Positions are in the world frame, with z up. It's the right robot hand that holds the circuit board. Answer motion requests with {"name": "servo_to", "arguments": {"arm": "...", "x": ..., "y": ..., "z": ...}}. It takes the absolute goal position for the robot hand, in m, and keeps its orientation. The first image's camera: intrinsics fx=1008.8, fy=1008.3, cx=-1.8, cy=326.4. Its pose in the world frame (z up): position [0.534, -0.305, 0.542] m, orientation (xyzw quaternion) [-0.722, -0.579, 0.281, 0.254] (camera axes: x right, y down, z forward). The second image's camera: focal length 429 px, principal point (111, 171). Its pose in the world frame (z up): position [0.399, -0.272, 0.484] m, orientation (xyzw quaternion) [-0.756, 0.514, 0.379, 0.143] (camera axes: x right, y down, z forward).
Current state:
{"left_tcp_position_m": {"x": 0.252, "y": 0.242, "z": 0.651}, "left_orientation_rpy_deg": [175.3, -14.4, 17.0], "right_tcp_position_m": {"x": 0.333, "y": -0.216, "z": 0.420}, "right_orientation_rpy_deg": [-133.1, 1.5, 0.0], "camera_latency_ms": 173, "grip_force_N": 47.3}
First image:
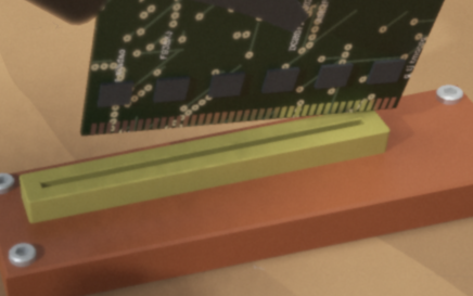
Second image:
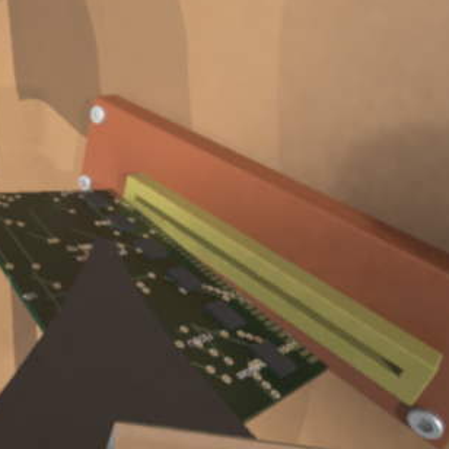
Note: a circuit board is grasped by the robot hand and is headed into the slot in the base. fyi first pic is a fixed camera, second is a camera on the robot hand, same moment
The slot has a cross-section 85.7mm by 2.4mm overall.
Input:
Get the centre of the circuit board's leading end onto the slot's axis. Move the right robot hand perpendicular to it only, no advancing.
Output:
{"name": "servo_to", "arguments": {"arm": "right", "x": 0.335, "y": -0.227, "z": 0.420}}
